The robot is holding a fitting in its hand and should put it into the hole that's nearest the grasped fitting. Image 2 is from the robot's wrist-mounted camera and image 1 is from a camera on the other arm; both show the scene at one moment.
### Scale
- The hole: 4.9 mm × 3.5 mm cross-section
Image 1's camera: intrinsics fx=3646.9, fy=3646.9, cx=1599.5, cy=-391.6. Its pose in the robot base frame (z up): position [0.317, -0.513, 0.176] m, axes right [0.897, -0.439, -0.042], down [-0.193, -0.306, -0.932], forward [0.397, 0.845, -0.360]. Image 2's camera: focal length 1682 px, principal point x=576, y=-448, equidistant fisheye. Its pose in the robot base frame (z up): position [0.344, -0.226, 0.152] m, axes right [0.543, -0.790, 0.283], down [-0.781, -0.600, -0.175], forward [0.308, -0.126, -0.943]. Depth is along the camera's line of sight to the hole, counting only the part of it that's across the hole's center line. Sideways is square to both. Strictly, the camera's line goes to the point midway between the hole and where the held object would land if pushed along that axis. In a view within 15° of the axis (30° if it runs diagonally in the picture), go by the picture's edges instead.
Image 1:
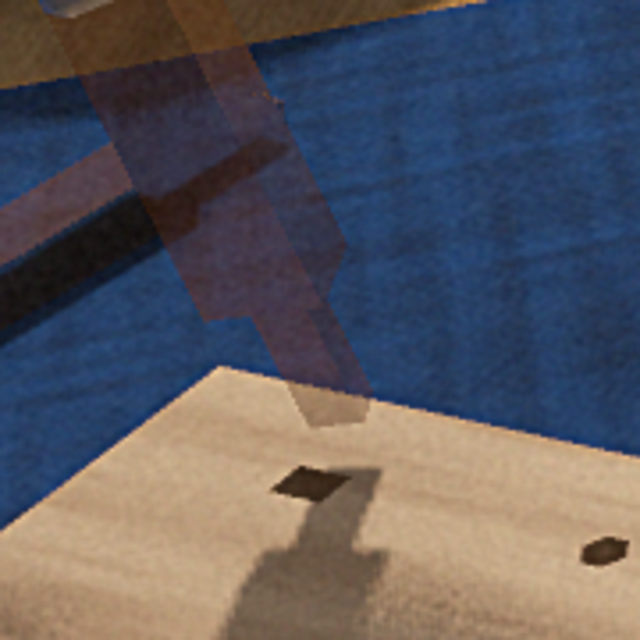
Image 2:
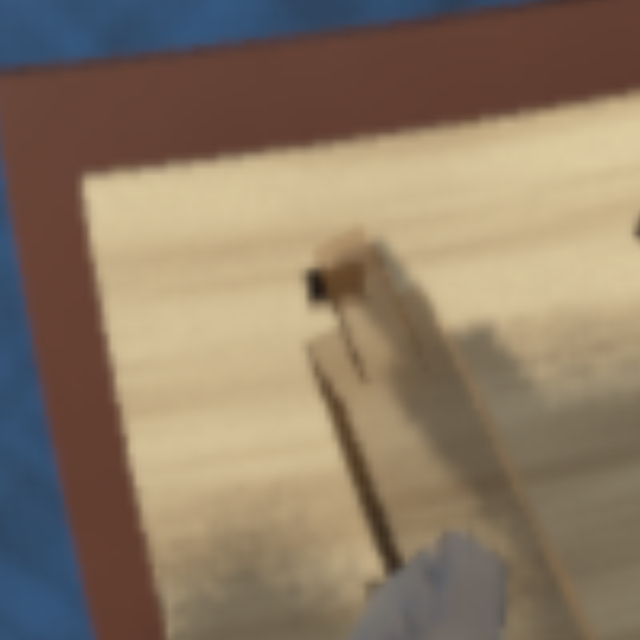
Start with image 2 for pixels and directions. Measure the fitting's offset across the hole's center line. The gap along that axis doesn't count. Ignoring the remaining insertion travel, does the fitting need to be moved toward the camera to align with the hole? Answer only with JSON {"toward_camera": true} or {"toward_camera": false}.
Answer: {"toward_camera": false}
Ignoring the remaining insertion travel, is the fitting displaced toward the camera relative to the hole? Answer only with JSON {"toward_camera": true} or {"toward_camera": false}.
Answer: {"toward_camera": true}
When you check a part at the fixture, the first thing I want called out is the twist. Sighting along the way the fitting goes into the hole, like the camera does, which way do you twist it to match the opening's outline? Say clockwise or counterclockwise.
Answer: clockwise
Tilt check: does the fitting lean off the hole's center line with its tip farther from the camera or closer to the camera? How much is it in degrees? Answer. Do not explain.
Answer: 14° closer
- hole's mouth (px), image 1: x=309, y=484
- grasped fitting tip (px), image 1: x=342, y=411
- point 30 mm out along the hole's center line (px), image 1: x=239, y=129
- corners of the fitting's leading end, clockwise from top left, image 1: x=320, y=399, x=374, y=393, x=364, y=423, x=309, y=429
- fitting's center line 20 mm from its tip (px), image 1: x=246, y=223
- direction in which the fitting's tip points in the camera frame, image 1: [0.15, 0.80, 0.58]
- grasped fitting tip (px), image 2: x=345, y=251
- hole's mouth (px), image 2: x=337, y=287
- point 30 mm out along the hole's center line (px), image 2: x=410, y=404
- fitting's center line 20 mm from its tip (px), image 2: x=401, y=393
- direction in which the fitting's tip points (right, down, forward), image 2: [-0.30, -0.10, 0.95]
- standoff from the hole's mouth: 4.0 mm
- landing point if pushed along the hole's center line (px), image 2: x=337, y=239
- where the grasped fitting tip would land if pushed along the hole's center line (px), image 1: x=351, y=457
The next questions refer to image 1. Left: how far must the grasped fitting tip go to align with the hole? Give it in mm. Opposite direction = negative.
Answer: 3.2
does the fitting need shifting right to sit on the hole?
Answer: no
